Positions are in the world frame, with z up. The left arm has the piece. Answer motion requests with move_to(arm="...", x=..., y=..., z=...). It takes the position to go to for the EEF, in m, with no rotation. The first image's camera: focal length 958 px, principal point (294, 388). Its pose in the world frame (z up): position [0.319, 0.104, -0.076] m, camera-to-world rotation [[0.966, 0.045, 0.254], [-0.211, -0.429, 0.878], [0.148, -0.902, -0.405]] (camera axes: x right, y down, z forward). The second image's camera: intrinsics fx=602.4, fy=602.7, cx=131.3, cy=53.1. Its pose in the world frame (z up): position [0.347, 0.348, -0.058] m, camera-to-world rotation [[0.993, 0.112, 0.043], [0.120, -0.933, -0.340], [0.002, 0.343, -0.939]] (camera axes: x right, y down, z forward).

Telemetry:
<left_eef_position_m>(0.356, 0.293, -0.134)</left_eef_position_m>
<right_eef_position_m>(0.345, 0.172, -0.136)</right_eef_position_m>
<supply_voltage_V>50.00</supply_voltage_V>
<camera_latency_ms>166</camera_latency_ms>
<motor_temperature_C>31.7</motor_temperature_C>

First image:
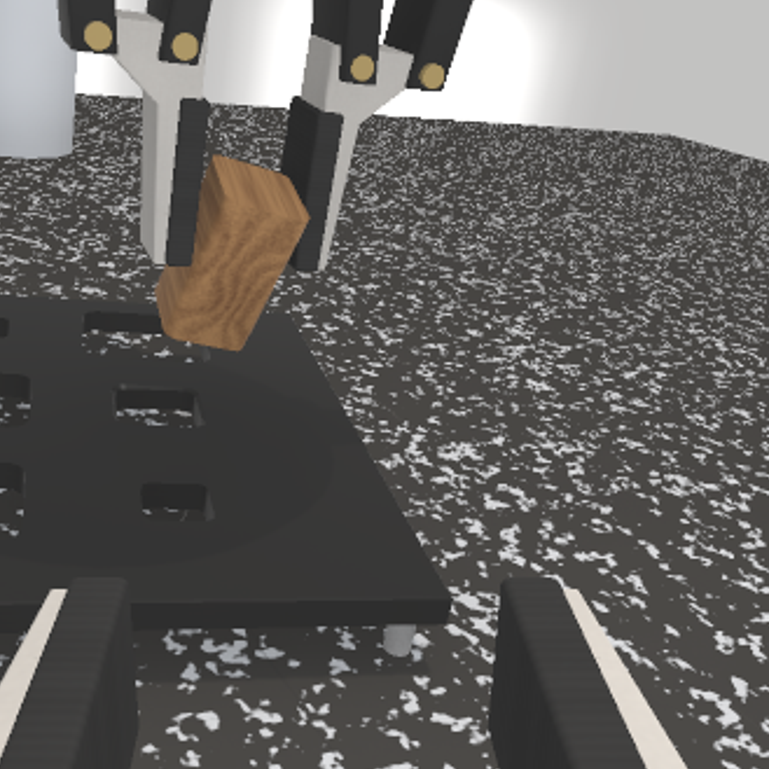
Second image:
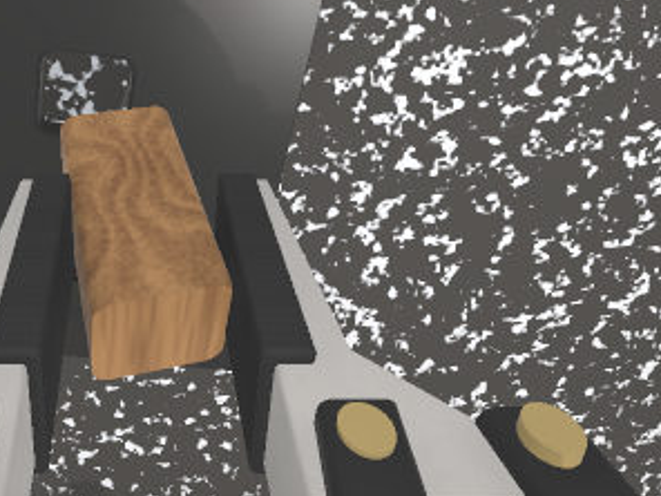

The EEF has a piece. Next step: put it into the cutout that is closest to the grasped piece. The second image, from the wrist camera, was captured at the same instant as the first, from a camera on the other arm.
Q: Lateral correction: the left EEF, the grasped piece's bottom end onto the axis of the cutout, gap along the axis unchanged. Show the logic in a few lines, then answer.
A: Now at (0.356, 0.293, -0.134)
Move by (-0.007, 0.000, 0.000)
x: 0.356 - 0.007 = 0.349
y: 0.293 + 0.000 = 0.293
z: -0.134 + 0.000 = -0.134
Answer: move_to(arm="left", x=0.349, y=0.293, z=-0.134)
